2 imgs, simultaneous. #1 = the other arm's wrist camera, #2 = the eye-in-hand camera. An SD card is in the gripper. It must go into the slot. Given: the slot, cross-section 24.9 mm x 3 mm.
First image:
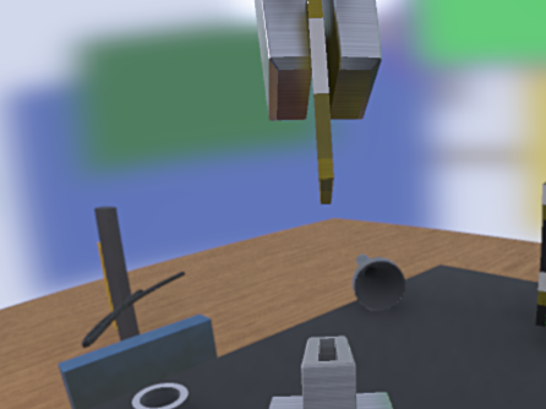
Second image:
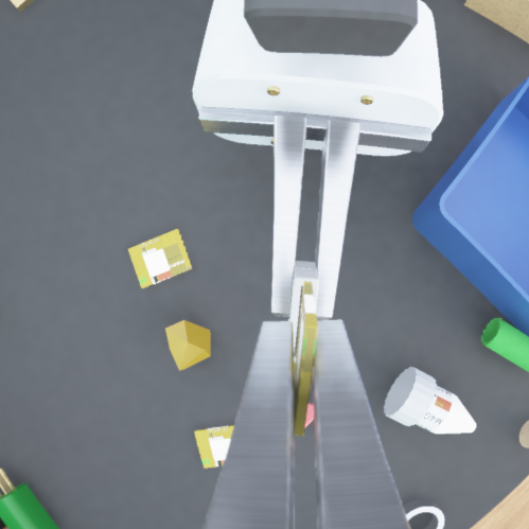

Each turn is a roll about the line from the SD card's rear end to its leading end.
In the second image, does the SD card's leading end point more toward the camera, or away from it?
away

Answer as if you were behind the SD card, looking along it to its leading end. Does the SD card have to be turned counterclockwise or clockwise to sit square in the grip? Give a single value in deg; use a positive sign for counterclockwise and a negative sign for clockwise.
6.8
